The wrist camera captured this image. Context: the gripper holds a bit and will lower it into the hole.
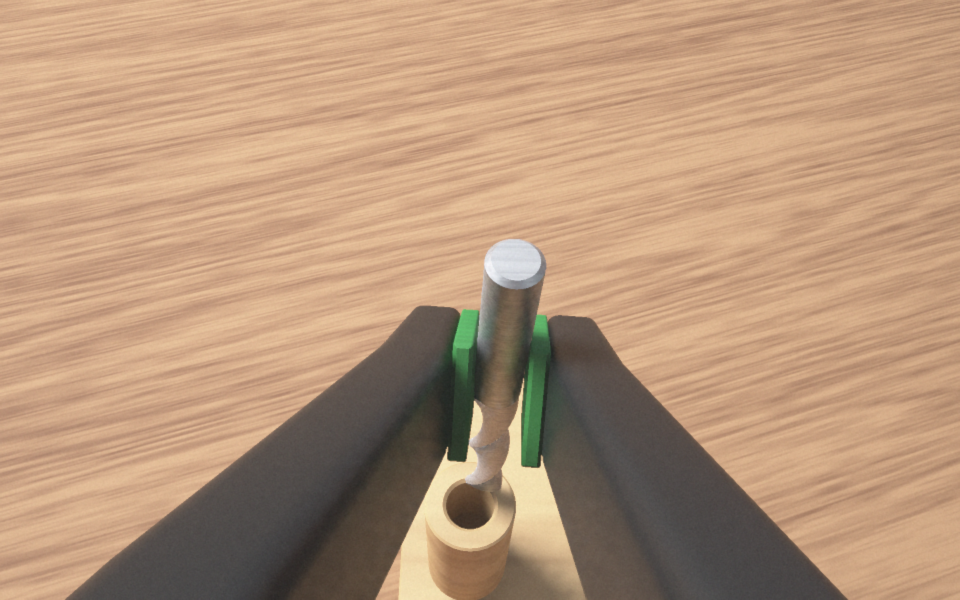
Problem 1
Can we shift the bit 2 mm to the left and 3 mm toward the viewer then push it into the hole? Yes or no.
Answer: Yes. It's already straight, so go ahead.
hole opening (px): (470, 504)
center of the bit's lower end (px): (483, 482)
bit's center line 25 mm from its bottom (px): (491, 425)

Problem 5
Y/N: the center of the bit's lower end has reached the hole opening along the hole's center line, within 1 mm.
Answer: no
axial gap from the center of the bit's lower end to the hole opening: 3 mm
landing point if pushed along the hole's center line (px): (482, 488)
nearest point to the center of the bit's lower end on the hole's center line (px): (470, 498)
